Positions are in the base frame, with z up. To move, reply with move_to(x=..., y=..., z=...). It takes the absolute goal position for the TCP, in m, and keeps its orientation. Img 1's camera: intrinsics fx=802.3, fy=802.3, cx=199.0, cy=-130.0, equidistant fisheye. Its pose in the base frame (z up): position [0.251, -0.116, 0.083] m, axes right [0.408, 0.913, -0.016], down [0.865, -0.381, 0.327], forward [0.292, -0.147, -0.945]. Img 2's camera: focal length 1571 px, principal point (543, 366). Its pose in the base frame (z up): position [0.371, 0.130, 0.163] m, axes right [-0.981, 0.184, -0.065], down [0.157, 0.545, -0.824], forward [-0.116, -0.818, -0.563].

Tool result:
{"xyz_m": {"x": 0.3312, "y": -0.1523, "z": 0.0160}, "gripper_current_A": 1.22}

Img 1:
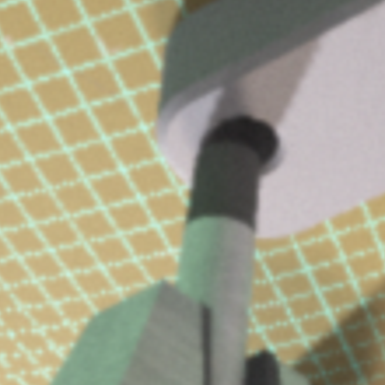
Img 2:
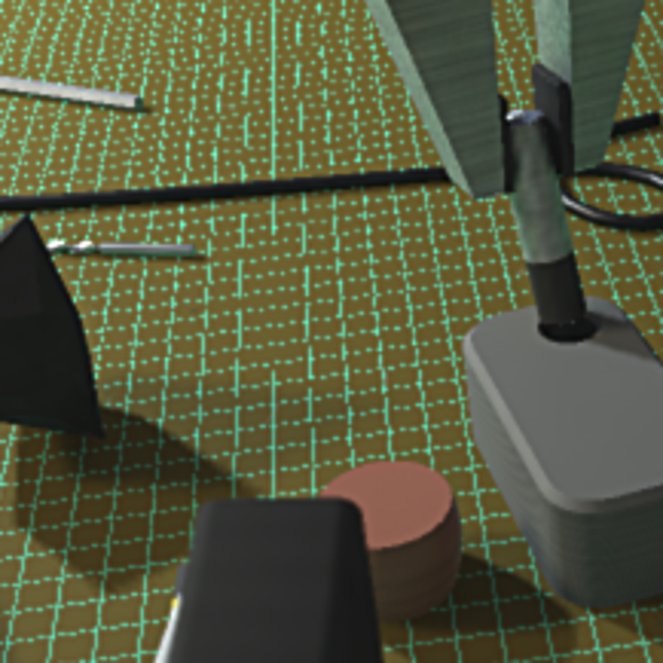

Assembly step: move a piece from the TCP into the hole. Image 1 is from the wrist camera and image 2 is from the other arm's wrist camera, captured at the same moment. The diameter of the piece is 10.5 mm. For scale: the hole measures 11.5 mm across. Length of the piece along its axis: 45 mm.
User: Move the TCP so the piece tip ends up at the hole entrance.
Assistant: move_to(x=0.3305, y=-0.1494, z=0.0149)
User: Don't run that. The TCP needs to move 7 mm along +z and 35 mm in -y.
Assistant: move_to(x=0.3312, y=-0.1873, z=0.0230)
